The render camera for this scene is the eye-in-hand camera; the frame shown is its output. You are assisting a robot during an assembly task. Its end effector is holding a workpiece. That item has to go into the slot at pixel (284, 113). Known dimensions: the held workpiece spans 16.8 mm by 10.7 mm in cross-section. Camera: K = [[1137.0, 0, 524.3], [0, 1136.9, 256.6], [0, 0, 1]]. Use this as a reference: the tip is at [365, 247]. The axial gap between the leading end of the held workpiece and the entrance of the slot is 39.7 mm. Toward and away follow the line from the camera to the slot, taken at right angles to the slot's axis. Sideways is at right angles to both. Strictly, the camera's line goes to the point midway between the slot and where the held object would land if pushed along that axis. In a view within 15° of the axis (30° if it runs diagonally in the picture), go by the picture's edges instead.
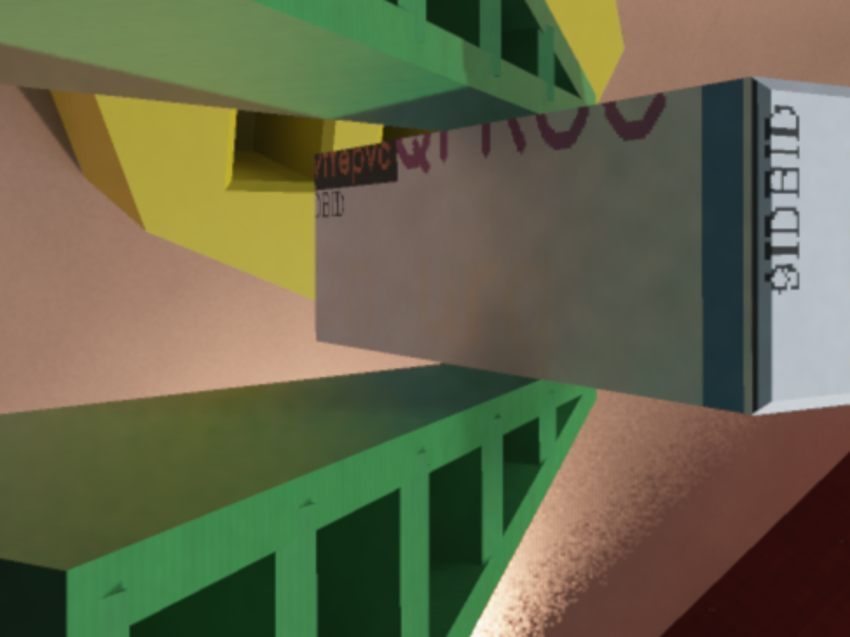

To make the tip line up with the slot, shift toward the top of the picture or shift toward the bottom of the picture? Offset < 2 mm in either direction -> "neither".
up

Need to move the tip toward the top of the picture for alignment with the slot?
yes

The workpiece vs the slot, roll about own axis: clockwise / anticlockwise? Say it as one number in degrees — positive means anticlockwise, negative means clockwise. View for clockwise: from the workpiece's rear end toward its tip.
0

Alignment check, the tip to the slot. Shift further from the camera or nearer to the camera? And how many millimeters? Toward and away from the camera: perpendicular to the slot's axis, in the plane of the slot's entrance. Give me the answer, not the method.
3 mm further
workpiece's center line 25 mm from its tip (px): [511, 247]
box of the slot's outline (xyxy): [234, 37, 333, 184]
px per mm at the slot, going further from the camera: 7.8
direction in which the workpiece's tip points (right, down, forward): [-0.55, -0.01, 0.84]
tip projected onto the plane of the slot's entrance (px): [231, 171]
